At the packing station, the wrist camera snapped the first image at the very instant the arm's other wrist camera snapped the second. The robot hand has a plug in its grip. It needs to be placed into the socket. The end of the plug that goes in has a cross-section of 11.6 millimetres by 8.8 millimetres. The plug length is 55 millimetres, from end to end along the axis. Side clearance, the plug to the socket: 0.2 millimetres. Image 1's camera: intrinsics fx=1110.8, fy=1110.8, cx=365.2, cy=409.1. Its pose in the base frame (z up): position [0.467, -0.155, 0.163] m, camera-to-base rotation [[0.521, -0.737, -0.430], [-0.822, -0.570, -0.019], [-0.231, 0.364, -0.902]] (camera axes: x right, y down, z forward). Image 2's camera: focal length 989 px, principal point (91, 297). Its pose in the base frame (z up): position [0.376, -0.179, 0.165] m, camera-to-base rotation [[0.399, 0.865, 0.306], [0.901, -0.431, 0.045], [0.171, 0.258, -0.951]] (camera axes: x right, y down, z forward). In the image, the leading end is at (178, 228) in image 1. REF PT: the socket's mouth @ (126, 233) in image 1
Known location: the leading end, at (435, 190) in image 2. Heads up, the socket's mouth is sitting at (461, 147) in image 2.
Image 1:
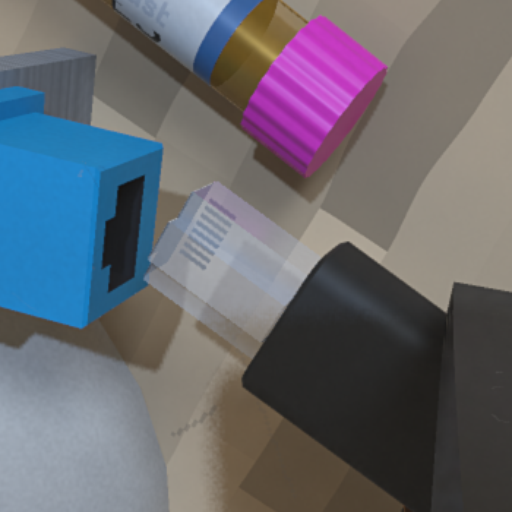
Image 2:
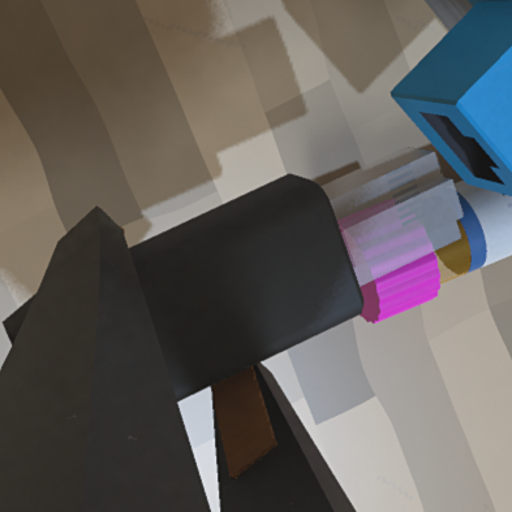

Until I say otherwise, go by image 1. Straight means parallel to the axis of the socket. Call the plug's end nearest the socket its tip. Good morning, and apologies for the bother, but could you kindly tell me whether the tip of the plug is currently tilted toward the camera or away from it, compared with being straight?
Toward

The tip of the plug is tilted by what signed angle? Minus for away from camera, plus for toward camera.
+6°

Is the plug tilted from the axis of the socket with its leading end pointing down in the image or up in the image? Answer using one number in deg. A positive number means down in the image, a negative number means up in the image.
-22

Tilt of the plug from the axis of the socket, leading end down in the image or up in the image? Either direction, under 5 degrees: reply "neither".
up

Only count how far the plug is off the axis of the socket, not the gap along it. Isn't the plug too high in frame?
Yes

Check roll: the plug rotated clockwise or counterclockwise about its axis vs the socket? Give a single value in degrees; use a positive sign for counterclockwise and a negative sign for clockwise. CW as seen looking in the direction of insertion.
0

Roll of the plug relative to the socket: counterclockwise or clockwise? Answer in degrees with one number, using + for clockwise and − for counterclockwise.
0
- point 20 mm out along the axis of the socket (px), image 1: (300, 278)
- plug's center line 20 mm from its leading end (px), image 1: (328, 338)
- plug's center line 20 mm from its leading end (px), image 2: (292, 258)
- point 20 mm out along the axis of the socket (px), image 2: (345, 265)
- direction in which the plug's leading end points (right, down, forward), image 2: [0.90, -0.42, 0.07]
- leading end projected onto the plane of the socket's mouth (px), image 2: (468, 157)
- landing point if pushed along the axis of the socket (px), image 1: (130, 216)

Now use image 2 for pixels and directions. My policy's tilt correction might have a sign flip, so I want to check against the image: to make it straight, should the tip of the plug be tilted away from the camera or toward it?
The tip should be tilted toward the camera.

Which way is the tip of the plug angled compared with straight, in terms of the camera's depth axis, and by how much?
Away from the camera, 12°
